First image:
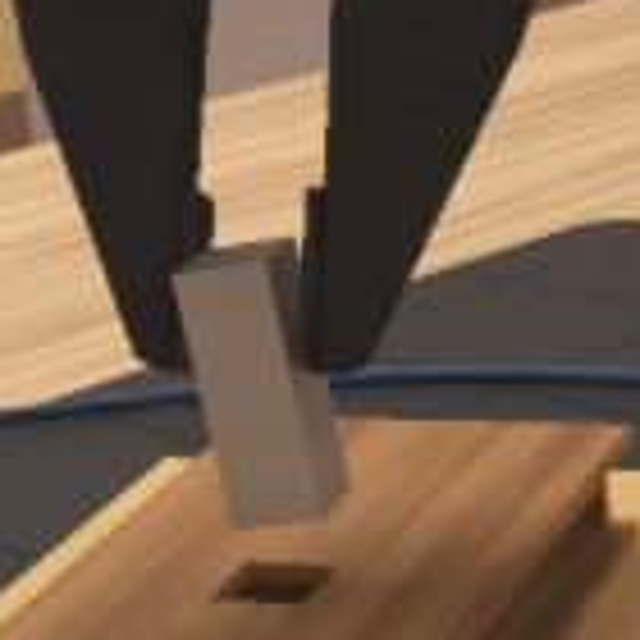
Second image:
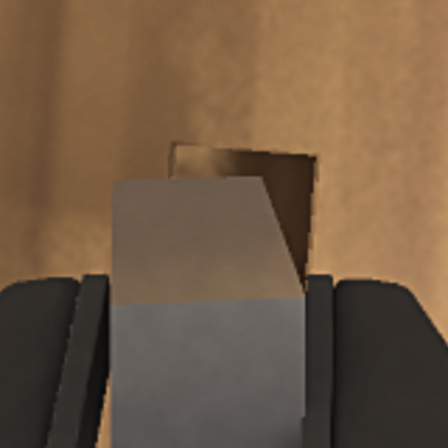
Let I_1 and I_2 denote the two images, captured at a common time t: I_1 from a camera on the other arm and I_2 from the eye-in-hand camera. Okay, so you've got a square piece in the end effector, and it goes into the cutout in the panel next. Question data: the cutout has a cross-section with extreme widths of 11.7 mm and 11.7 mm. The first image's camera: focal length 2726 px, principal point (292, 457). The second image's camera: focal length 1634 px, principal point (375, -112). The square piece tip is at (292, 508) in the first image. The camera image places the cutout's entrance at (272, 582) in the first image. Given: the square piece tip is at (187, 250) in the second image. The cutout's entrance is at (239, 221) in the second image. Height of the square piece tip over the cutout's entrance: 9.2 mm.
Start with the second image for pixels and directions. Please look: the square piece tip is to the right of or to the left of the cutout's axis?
left
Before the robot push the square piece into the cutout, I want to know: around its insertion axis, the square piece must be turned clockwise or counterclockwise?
Clockwise
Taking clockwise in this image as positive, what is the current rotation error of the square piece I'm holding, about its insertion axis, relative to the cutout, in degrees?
-4.3°
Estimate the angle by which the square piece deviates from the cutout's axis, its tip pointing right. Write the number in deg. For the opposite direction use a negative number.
-7.0
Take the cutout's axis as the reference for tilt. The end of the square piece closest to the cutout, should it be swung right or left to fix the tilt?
It should be swung right.
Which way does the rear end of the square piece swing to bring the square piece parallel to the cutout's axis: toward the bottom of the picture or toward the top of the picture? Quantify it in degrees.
up, 0.6 degrees
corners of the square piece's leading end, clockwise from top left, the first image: (262, 497), (351, 487), (324, 520), (232, 530)
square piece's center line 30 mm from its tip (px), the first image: (234, 260)
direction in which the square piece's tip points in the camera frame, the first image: [0.22, 0.94, 0.27]
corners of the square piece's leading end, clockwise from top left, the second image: (112, 180), (261, 176), (260, 319), (113, 326)
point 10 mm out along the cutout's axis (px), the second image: (232, 254)
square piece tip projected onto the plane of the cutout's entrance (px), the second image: (196, 220)
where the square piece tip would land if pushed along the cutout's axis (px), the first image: (300, 582)
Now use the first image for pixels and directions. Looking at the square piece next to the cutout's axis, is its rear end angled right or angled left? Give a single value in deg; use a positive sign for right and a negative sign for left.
-6.4
